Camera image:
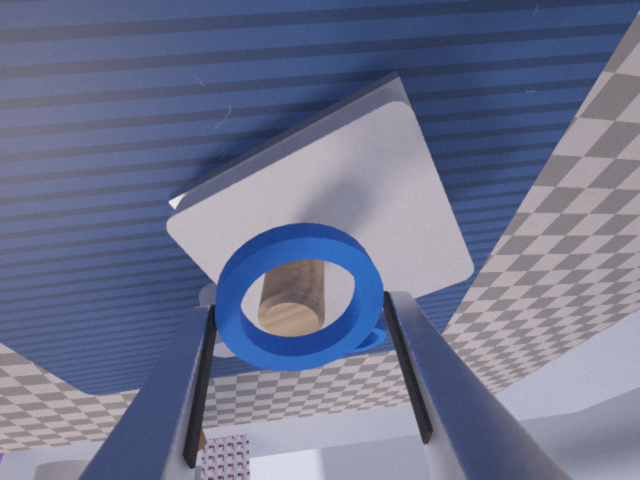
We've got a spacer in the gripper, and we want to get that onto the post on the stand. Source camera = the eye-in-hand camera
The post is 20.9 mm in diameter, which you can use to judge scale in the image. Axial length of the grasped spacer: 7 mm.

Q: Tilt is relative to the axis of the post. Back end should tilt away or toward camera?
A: away

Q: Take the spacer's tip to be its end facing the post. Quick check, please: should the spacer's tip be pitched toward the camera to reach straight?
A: Yes

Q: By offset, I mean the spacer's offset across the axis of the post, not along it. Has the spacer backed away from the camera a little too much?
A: No

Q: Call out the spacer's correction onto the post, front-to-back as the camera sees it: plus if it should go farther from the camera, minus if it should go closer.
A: +20.3 mm

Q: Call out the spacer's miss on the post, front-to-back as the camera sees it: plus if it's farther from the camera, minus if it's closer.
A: -20.3 mm

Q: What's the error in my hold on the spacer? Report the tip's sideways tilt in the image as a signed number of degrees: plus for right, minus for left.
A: -11°

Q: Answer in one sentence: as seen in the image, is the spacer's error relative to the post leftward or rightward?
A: Its error is rightward.

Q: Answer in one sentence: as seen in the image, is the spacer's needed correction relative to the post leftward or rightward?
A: Its needed correction is leftward.
